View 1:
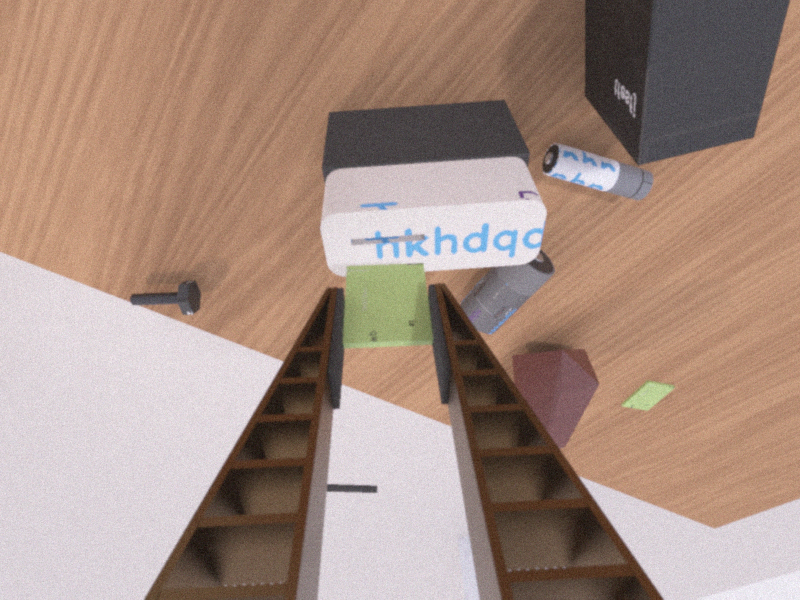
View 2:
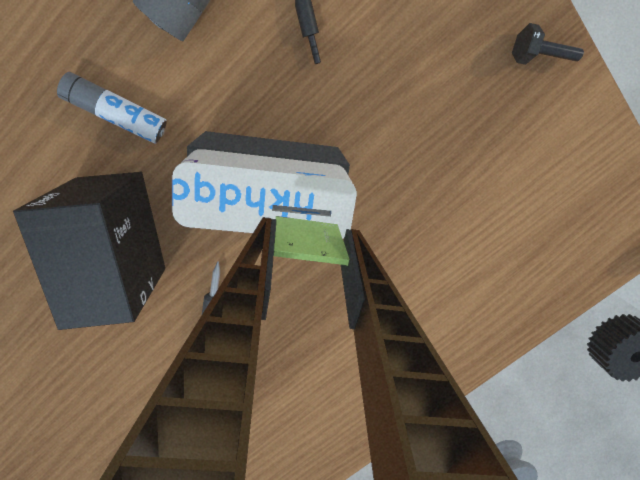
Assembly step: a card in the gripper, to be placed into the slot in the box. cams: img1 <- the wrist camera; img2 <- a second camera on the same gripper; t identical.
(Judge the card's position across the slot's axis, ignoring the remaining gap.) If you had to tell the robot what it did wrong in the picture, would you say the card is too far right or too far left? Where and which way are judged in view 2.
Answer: I'd say it's too far right.
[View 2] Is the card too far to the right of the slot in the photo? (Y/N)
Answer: Y
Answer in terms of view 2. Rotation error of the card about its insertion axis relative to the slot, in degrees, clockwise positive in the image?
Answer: +2
